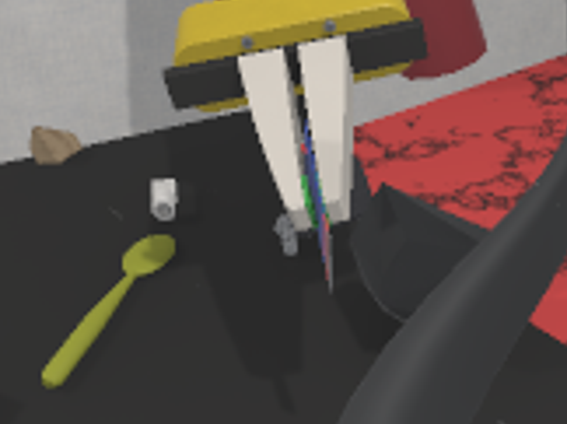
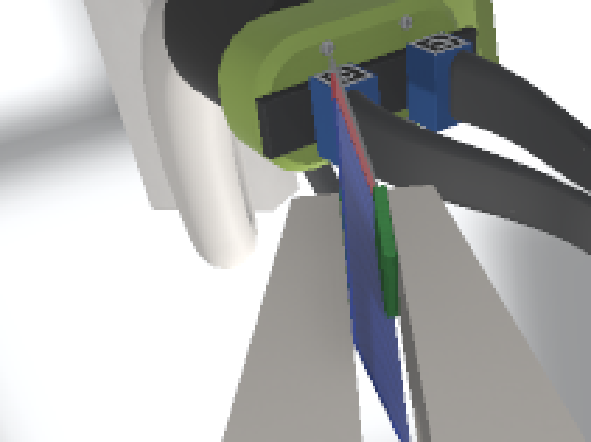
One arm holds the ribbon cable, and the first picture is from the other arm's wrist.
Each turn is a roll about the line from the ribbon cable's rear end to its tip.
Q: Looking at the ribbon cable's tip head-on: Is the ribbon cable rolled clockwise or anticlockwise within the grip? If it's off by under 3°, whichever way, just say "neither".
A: Clockwise
